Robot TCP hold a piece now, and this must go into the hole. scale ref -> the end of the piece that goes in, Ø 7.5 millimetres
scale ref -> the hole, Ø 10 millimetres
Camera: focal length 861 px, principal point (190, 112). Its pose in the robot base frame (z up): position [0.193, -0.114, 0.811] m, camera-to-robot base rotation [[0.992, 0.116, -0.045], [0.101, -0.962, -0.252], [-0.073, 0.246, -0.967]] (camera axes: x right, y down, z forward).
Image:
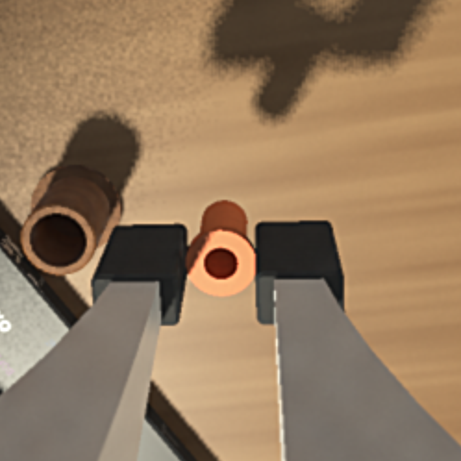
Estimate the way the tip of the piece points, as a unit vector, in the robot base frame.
[0.00, 0.00, -1.00]
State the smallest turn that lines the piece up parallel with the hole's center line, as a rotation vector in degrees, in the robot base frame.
[0, 0, 0]
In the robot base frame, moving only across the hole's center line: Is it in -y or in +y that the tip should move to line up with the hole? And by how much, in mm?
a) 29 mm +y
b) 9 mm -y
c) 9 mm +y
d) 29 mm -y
b
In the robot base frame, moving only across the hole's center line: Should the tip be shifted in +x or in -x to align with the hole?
-x
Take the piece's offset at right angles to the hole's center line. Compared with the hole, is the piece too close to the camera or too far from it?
Too close
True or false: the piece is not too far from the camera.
True
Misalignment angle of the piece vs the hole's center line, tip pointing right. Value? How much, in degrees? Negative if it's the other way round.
0
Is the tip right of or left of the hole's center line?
right
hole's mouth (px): (58, 240)
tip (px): (224, 222)
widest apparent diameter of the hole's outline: 58 px
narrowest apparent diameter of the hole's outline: 53 px
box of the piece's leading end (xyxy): [201, 200, 247, 243]
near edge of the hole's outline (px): (66, 214)
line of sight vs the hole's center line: 26 degrees
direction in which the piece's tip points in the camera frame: [0.07, -0.25, 0.97]
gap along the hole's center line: 4 mm
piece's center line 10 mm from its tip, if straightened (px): (222, 246)
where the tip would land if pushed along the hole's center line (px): (225, 213)
